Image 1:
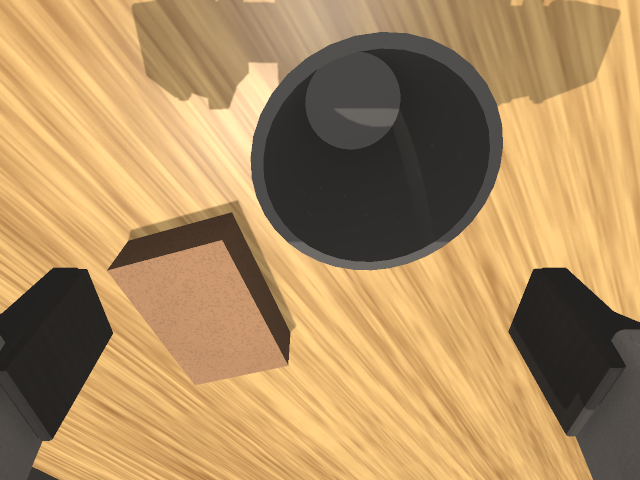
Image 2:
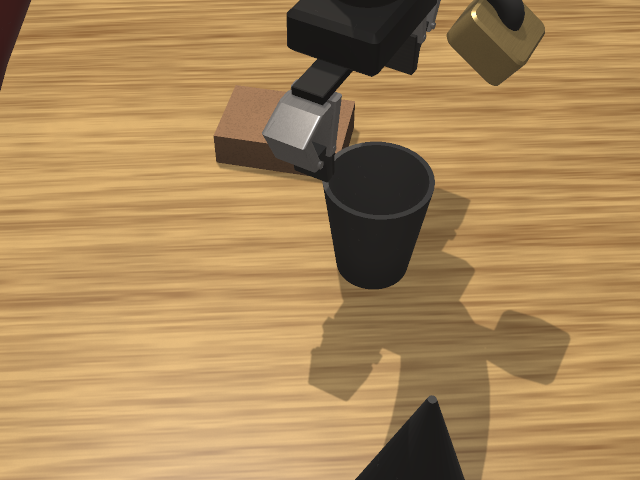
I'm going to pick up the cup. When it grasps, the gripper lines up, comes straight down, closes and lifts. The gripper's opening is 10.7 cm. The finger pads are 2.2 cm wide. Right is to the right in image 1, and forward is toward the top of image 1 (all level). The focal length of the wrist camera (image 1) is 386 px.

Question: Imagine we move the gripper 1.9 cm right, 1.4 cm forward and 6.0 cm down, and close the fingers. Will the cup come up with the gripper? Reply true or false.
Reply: true

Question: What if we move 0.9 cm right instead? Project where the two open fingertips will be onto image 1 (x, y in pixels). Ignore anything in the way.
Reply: (138, 301) and (554, 300)

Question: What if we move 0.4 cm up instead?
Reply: (94, 312) and (525, 311)

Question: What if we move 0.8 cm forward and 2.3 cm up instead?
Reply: (33, 352) and (583, 349)

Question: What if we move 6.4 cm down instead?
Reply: (176, 190) and (447, 191)
